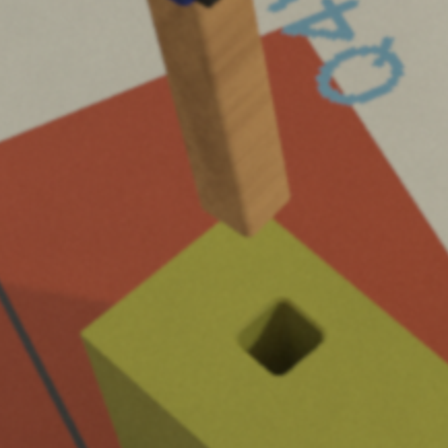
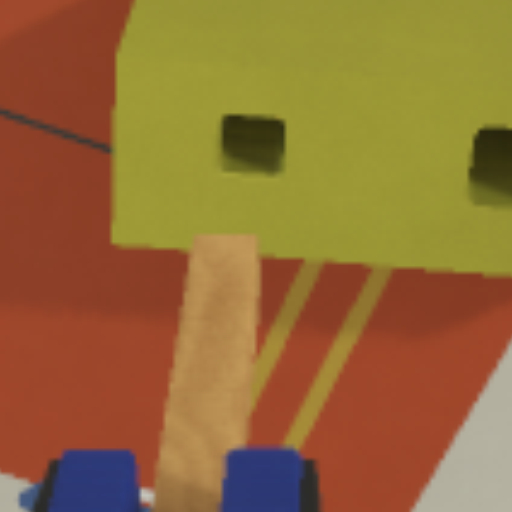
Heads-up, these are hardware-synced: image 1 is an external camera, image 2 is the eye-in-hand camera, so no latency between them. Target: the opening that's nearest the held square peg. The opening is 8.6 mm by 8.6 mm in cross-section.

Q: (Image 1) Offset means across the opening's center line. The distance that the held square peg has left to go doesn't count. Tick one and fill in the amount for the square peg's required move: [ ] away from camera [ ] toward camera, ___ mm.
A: Toward camera, 0.9 mm

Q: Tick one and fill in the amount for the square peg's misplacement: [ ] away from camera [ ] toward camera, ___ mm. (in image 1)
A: Away from camera, 0.9 mm

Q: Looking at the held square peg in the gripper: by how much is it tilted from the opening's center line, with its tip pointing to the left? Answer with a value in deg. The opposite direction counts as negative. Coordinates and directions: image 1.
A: -1
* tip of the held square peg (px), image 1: [245, 200]
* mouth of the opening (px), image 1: [279, 336]
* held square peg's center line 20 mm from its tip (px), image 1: [221, 93]
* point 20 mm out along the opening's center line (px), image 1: [264, 250]
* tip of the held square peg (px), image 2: [226, 262]
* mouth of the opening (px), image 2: [251, 147]
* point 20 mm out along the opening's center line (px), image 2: [243, 222]
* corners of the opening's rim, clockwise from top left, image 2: [220, 115], [286, 120], [281, 178], [217, 173]
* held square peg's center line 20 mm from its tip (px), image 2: [214, 364]
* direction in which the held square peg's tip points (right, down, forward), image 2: [0.03, -0.57, 0.82]
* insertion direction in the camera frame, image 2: [0.03, -0.55, 0.83]
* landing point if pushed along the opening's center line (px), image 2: [241, 148]
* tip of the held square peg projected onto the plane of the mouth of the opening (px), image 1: [270, 332]
